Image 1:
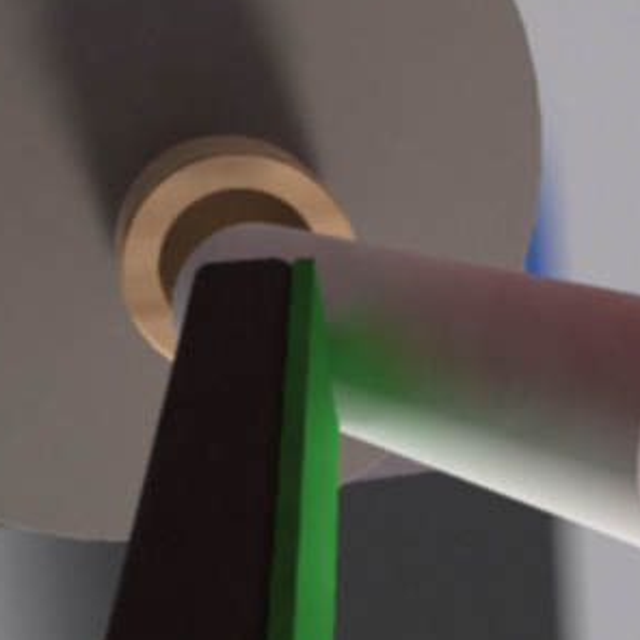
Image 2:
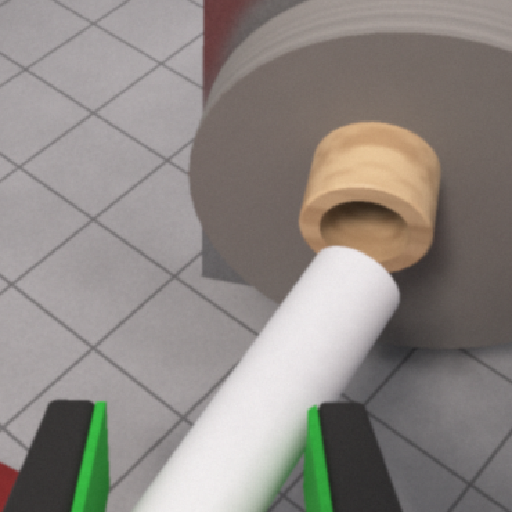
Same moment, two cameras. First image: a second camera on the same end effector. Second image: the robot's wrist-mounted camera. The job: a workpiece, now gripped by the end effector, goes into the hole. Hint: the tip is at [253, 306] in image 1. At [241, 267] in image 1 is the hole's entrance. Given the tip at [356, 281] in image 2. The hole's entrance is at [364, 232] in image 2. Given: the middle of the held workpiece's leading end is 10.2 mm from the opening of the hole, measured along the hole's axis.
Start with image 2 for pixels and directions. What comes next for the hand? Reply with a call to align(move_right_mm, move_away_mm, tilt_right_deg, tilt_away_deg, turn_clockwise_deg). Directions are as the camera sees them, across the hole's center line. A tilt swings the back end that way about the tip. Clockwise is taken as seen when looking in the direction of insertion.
align(-0.1, 1.3, 19, -2, 0)
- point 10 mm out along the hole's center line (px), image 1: [252, 289]
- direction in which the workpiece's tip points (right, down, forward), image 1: [-0.61, -0.14, 0.78]
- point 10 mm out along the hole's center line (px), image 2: [354, 285]
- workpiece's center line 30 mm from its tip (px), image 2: [241, 449]
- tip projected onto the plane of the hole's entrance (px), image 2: [366, 226]
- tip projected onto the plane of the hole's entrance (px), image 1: [241, 282]
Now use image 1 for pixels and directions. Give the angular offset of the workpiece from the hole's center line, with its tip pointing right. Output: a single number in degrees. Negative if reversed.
-19
